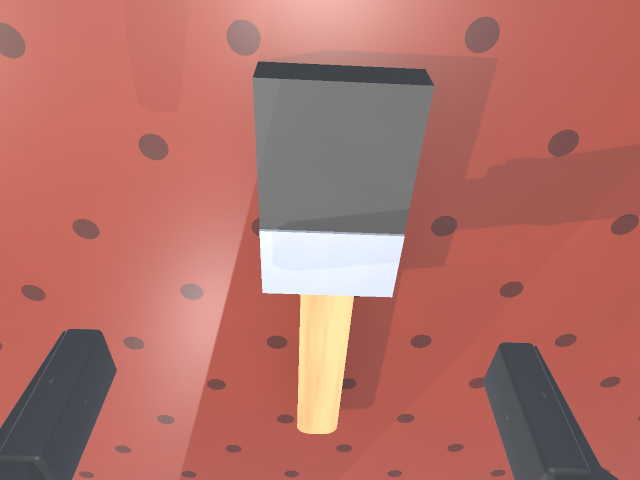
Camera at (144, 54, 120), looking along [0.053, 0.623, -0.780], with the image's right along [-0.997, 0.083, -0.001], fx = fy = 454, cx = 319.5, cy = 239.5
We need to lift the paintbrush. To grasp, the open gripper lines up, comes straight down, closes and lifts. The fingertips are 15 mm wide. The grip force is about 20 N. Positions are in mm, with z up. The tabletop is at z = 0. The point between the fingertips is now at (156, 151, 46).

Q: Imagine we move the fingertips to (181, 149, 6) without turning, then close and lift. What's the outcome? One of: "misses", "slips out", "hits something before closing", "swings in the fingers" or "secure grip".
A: hits something before closing
